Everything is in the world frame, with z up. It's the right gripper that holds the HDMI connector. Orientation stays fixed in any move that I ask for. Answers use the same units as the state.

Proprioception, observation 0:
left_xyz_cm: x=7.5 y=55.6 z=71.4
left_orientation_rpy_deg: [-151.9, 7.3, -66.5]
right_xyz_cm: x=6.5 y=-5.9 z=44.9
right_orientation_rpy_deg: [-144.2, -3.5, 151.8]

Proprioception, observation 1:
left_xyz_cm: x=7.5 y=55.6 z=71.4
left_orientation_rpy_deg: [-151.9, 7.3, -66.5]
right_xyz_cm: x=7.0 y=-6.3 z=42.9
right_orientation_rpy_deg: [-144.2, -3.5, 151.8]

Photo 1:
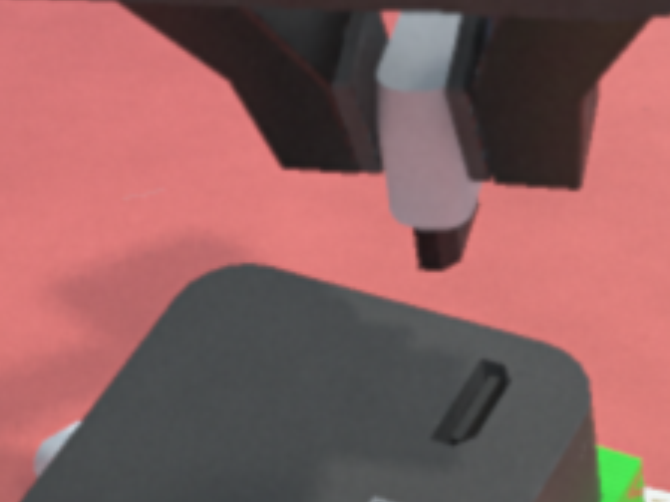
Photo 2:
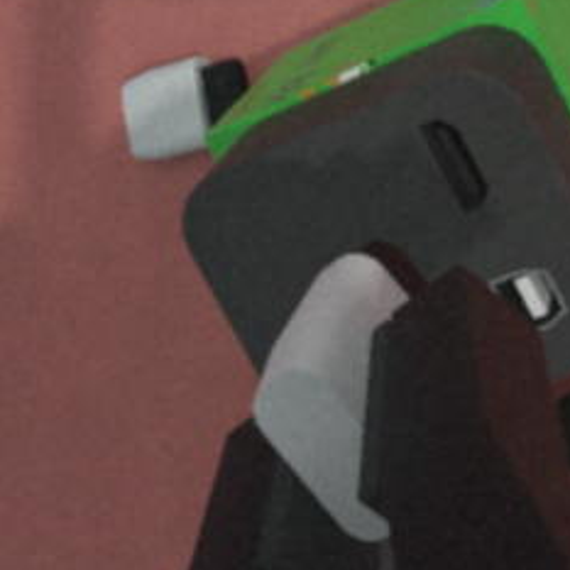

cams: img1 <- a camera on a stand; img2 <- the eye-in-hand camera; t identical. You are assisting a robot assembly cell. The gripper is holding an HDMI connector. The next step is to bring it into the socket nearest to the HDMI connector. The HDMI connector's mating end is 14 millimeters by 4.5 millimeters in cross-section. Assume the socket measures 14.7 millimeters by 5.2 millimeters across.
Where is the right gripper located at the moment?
x=7.0 y=-6.3 z=42.9

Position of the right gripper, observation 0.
x=6.5 y=-5.9 z=44.9
